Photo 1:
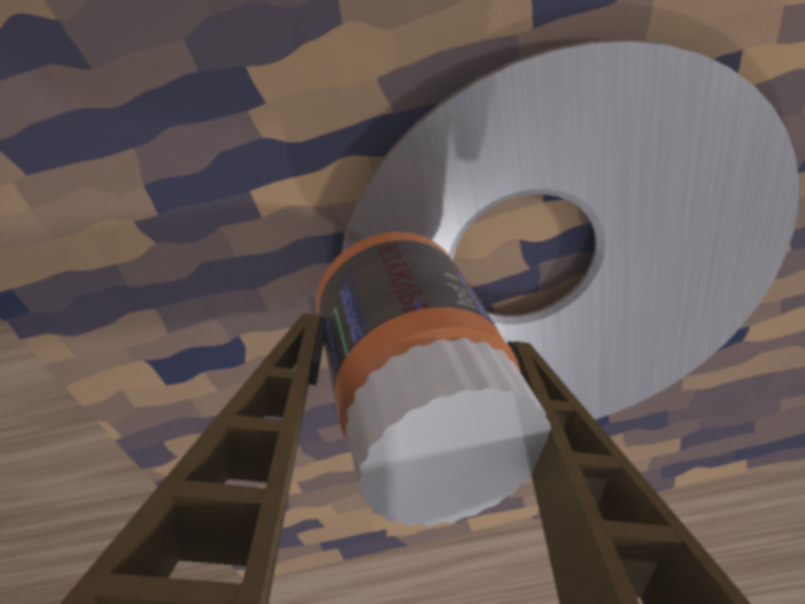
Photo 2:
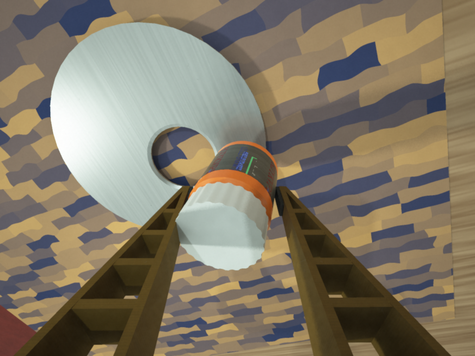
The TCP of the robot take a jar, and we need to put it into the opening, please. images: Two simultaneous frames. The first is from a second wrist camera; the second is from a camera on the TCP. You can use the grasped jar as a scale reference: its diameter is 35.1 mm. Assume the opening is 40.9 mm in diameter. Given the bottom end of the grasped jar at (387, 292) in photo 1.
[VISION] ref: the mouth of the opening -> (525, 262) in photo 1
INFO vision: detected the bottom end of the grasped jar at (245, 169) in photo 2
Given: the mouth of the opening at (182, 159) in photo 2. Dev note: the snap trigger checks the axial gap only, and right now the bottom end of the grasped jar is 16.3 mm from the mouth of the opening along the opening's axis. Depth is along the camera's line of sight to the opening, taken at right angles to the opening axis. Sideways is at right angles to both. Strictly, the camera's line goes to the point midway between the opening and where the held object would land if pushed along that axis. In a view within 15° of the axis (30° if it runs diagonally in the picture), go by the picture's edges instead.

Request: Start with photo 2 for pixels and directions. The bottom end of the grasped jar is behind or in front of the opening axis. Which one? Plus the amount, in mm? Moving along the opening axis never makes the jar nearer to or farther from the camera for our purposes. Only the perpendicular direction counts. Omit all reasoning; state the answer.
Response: 18 mm in front
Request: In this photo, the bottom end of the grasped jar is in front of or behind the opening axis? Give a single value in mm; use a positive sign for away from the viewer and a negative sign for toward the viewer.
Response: -18
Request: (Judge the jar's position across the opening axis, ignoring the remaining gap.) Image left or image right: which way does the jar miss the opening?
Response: Image right
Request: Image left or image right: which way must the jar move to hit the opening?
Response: Image left
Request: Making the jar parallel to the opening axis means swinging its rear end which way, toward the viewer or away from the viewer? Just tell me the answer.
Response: Toward
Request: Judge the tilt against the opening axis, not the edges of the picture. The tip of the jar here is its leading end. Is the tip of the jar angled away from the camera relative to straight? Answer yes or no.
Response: no
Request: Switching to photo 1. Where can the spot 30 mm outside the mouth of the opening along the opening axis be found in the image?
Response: (561, 333)
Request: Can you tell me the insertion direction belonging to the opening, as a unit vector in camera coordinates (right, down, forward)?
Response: [-0.09, -0.59, 0.80]
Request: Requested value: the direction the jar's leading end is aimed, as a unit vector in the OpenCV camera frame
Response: [-0.24, -0.54, 0.81]
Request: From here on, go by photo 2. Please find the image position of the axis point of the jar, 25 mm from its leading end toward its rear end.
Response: (235, 196)
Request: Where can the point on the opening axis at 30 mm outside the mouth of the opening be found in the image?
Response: (166, 182)
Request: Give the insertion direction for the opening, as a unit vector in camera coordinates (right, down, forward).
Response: [0.07, -0.46, 0.89]
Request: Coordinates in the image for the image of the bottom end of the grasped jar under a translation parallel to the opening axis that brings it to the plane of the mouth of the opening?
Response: (246, 157)
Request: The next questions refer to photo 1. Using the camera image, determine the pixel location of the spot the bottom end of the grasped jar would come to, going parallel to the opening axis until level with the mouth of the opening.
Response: (383, 256)
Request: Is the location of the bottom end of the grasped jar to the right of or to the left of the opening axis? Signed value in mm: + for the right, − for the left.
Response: -36
